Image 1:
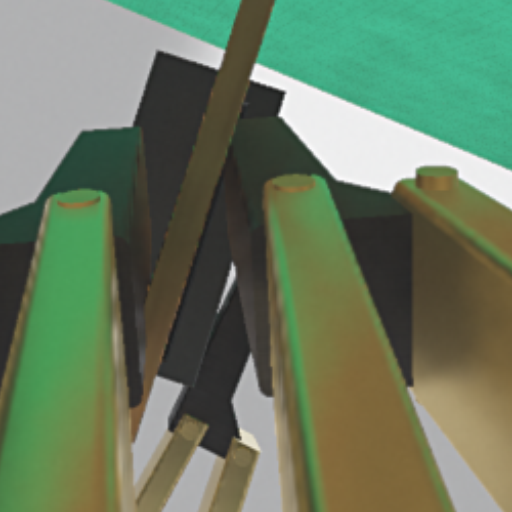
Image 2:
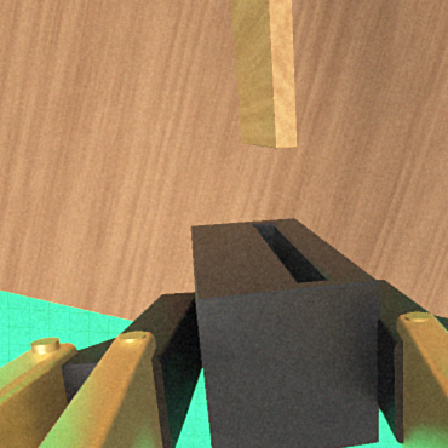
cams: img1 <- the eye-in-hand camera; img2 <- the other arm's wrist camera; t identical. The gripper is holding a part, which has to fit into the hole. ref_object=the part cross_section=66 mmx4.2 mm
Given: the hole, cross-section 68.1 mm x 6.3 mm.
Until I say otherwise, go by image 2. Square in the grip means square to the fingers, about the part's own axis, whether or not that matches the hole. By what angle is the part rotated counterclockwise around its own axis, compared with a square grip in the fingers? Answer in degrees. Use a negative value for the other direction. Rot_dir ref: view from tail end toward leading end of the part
-22
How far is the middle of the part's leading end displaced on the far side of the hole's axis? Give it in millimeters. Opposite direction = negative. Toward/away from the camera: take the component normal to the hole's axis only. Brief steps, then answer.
Leading end at (262, 144), hole at (283, 245)
Gap along the axis ≈ 25.3 mm
Pushed straight in, it lands at (267, 240)
Its miss has a component of 5.9 px farther from the camera
Scale that way ≈ 0.79 px/mm
Offset = 5.9 / 0.79 = 7.5 mm
So: 7.5
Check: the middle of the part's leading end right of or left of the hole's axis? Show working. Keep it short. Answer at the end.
Leading end at (262, 144), hole at (283, 245)
Gap along the axis ≈ 25.3 mm
Pushed straight in, it lands at (267, 240)
Its miss has a component of 14.8 px left
Scale that way ≈ 3.71 px/mm
Offset = 14.8 / 3.71 = 4.0 mm
So: left
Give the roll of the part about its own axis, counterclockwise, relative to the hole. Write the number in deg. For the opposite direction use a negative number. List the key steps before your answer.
Across its leading end, its midline runs from (254, 145) to (270, 144)
Matched to the hole, that would run from (254, 145) to (270, 144)
So it's rolled about 0°
So: 0
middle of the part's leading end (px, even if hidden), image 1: (195, 192)
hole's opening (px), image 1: (195, 227)
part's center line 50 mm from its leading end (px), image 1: (197, 186)
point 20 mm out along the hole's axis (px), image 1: (195, 228)
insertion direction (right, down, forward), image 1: [-0.02, 0.08, 1.00]
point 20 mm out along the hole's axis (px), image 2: (279, 167)
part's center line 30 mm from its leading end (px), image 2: (255, 16)
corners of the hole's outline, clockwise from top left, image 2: (254, 224), (273, 223), (329, 279), (299, 282)
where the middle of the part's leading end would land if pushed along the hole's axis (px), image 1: (194, 194)
